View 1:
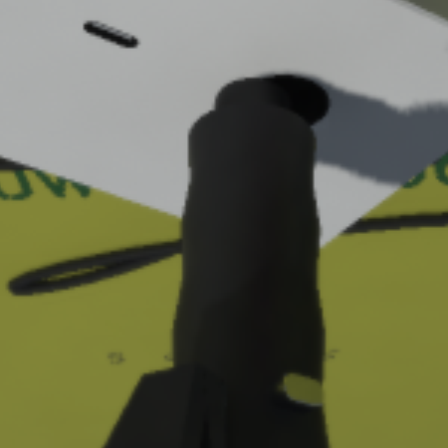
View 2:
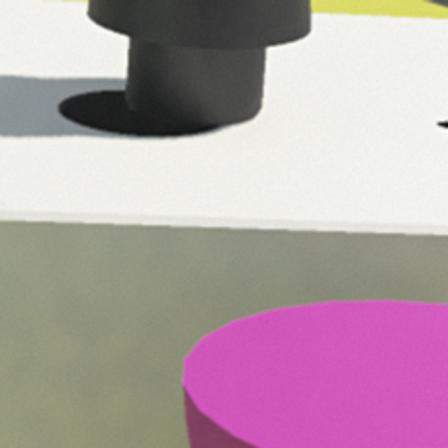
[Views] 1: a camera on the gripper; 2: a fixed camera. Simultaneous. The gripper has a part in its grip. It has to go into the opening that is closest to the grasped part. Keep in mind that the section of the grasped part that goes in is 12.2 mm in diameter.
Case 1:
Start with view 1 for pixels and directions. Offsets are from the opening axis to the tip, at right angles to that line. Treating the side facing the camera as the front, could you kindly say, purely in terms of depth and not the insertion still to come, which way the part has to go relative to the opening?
Toward the back

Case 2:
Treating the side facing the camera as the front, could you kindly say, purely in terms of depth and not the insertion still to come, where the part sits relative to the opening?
In front of it

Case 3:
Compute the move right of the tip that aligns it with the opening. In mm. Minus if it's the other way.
+5.0

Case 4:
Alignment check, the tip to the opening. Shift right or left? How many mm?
Right, 5.0 mm

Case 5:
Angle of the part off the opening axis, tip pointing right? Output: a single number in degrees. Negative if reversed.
0

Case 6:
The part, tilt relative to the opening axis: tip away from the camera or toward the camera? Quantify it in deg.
0°
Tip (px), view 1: [252, 101]
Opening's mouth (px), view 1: [284, 104]
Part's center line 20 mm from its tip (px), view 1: [250, 214]
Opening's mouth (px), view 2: [141, 112]
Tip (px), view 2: [193, 107]
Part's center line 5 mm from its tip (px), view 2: [197, 51]
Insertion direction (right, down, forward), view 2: [-0.08, 0.90, 0.42]
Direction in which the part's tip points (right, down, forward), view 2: [-0.08, 0.90, 0.42]
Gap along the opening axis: 0.1 mm
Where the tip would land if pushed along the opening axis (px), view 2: [193, 108]
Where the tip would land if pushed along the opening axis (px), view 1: [252, 100]
